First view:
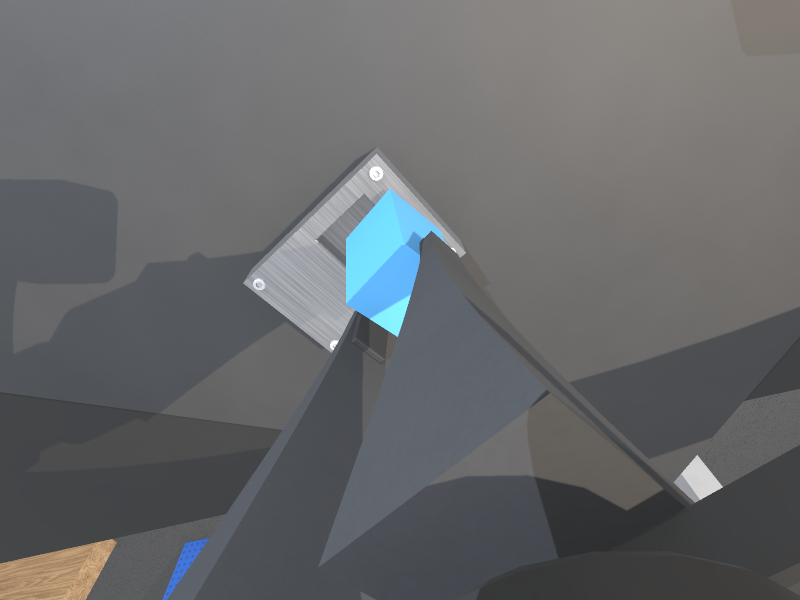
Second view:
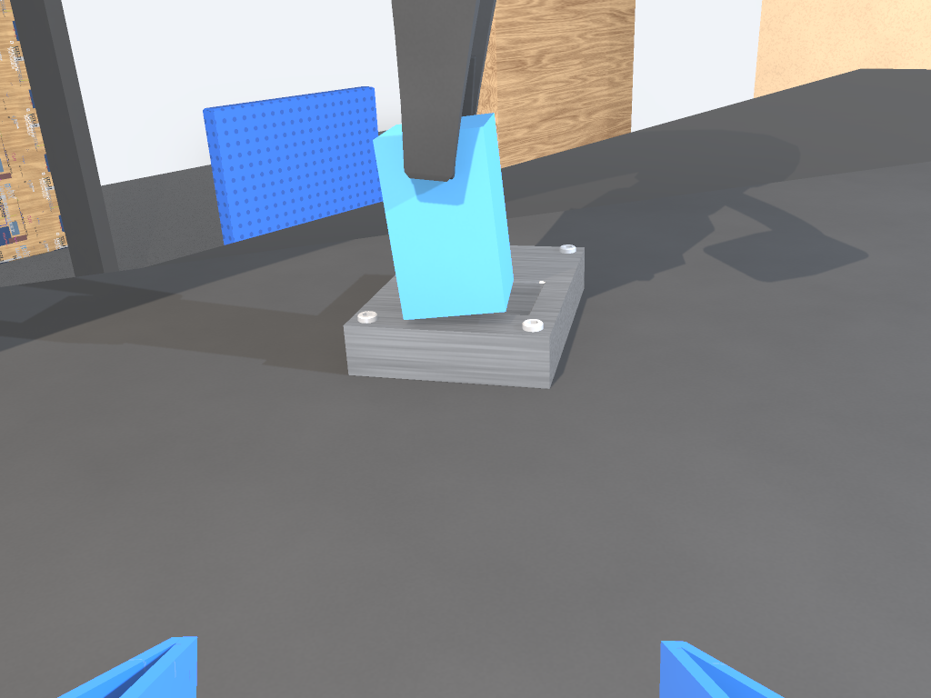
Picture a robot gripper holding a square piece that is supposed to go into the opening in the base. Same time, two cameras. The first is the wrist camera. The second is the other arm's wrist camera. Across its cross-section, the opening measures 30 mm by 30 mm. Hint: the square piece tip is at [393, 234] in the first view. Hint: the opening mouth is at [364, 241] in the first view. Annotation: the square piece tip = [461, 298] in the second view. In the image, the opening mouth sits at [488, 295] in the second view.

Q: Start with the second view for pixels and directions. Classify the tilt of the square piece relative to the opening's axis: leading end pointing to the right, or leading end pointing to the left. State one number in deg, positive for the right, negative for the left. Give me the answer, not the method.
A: 5
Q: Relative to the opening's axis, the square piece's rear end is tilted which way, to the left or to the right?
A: left
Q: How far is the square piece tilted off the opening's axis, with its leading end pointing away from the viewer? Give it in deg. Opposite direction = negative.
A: -1
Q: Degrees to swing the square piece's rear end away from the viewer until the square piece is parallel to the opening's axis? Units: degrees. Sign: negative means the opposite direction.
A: -1
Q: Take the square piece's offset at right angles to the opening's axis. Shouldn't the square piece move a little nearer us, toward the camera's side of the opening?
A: No
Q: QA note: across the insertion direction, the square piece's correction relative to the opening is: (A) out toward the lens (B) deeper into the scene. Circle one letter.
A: B
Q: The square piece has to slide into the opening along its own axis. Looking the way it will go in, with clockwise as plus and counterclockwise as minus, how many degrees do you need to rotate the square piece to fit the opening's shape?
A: +6°
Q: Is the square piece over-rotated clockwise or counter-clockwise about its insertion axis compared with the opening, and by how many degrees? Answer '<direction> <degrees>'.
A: counter-clockwise 6
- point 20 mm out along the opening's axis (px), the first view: [362, 260]
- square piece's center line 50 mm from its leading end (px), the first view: [406, 296]
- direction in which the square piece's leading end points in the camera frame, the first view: [-0.10, -0.55, 0.83]
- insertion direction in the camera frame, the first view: [-0.04, -0.50, 0.86]
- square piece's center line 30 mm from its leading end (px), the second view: [446, 199]
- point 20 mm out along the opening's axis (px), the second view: [486, 232]
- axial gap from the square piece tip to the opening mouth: 3.3 mm
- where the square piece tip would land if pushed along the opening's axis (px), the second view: [461, 309]
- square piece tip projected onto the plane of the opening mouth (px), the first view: [392, 231]
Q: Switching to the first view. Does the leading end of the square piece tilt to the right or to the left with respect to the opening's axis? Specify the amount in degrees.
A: left, 4°
